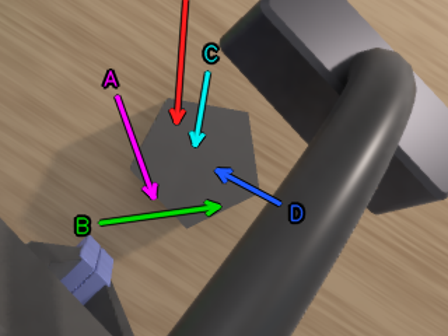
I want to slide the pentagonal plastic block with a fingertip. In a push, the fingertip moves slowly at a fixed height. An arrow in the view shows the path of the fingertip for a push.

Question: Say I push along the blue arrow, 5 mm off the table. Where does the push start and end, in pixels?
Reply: From (279, 203) to (217, 170)

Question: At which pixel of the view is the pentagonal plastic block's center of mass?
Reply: (195, 158)

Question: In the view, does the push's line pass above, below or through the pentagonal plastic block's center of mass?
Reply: Through it

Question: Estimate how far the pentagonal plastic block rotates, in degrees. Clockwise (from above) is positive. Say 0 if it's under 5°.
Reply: 0
